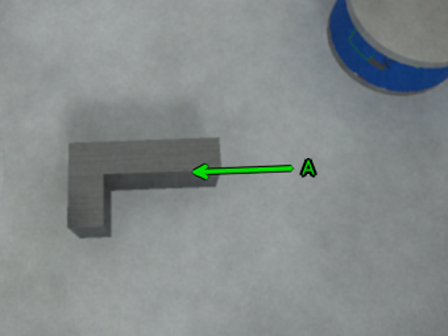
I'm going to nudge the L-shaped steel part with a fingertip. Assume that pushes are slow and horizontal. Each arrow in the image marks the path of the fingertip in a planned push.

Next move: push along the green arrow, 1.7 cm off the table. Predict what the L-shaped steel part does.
It slides along with almost no turn.
